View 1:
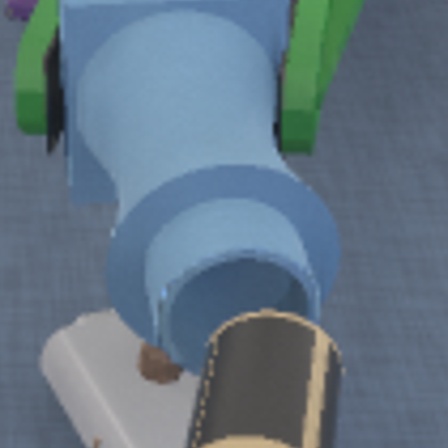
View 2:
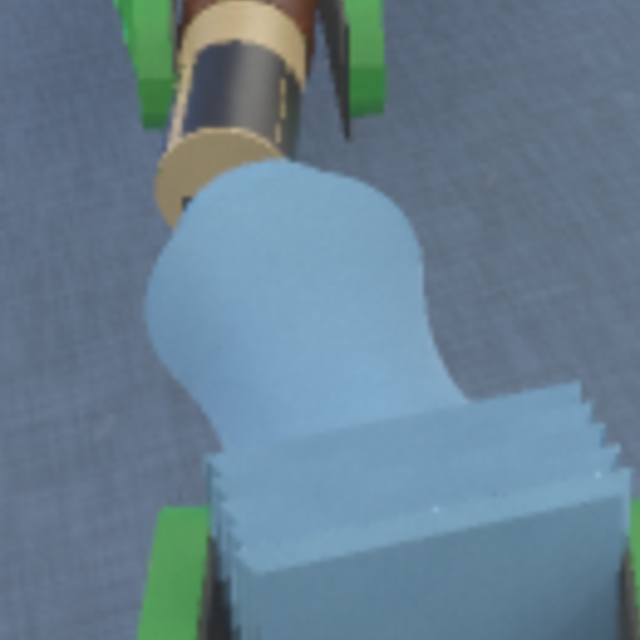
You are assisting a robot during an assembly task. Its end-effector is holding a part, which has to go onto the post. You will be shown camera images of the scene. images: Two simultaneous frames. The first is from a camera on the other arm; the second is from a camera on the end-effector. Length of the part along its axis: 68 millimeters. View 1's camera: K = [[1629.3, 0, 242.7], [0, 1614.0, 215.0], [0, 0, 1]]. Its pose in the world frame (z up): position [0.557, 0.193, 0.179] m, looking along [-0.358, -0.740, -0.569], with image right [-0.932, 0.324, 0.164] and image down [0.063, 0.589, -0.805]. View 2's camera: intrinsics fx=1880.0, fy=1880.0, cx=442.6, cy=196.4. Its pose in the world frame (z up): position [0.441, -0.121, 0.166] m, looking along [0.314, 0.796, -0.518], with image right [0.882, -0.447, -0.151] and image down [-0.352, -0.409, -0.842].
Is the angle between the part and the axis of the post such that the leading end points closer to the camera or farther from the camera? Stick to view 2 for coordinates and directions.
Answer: Farther
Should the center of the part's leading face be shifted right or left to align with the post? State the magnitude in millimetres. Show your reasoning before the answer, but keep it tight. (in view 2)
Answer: Leading end at (263, 238), post at (224, 191)
Gap along the axis ≈ 9.5 mm
Pushed straight on, it lands at (268, 192)
Its miss has a component of 43.8 px right
Scale that way ≈ 8.68 px/mm
Offset = 43.8 / 8.68 = 5.0 mm
So: 5.0 mm left
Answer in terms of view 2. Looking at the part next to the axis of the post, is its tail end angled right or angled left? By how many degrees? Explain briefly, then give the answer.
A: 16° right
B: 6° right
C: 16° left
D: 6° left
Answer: Leading end at (263, 238)
50 mm back along its center line: (386, 533)
If it were straight, that would be at (230, 551)
The difference has a component of 153.1 px right
At about 11.15 px/mm, that's 153.1 / 11.15 = 13.7 mm
Its tail end leans asin(13.7 / 50) = 16° that way, so its leading end points left
So: A
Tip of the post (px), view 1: (273, 367)
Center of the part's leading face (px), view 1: (238, 317)
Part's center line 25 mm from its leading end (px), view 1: (207, 207)
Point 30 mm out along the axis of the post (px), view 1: (294, 227)
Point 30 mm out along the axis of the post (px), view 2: (202, 348)
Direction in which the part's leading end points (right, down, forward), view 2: [-0.30, -0.51, 0.80]
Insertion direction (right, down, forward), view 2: [-0.02, -0.54, 0.84]
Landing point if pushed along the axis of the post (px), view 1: (229, 365)
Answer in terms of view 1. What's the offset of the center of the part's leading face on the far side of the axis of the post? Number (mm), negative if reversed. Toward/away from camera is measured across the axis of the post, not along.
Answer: 0.8
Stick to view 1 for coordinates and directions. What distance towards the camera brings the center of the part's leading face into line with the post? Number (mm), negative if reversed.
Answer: 0.8
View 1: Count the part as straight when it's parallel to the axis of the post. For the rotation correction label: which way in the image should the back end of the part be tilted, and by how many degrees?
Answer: Right, 16°
